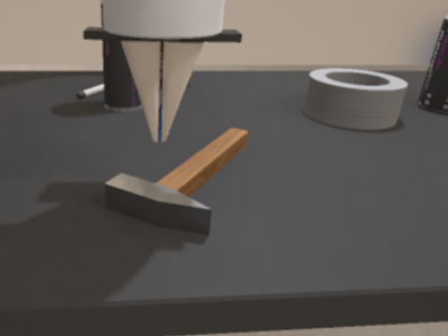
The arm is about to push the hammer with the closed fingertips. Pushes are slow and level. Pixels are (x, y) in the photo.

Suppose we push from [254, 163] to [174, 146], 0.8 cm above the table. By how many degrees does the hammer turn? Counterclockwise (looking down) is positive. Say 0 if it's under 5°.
30
